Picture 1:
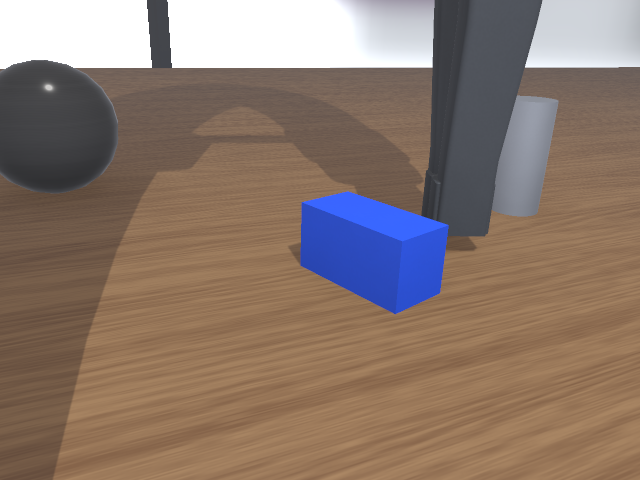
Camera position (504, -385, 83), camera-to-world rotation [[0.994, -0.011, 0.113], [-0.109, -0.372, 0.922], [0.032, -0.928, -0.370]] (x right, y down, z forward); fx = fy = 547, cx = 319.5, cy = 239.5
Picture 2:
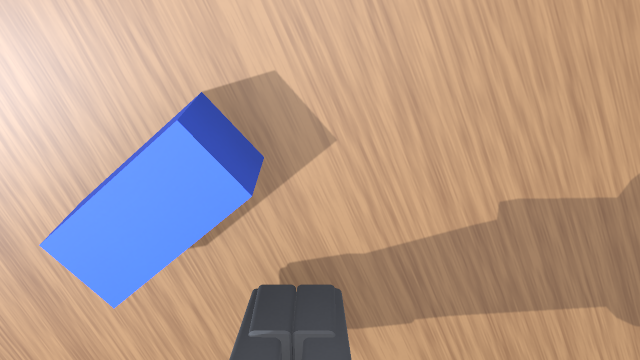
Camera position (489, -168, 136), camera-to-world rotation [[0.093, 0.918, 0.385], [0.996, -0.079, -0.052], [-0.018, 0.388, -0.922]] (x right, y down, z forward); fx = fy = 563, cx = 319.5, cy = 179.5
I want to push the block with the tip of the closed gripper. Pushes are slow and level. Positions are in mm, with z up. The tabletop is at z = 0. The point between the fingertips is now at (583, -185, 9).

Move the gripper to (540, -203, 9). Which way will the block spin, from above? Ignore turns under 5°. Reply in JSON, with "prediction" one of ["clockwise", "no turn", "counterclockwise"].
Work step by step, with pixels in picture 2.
The push goes from (297, 318) to (205, 179).
In picture 2, it goes mostly up.
The center of mass is at (158, 198). Projected to the push's height, it's at (162, 192).
The push's line passes right of the center of mass.
Pushing up, right of the center of mass, turns it counterclockwise.
Answer: {"prediction": "counterclockwise"}
